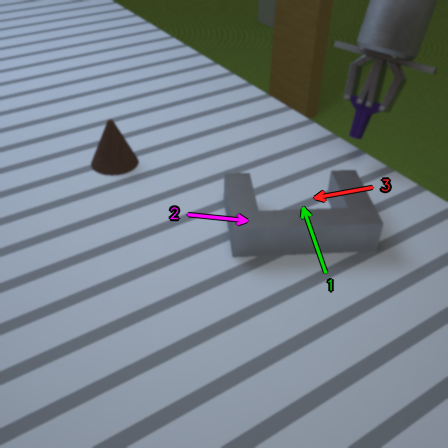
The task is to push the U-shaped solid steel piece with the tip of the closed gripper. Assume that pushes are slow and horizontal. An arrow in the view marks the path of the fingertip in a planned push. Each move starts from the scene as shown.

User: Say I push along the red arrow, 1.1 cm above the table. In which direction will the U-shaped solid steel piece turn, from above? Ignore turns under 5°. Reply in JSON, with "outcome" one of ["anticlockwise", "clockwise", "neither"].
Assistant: {"outcome": "anticlockwise"}

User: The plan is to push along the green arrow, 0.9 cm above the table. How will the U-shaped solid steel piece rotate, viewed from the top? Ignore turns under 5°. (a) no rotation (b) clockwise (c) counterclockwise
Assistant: c

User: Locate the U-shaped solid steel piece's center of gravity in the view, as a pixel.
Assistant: (299, 217)
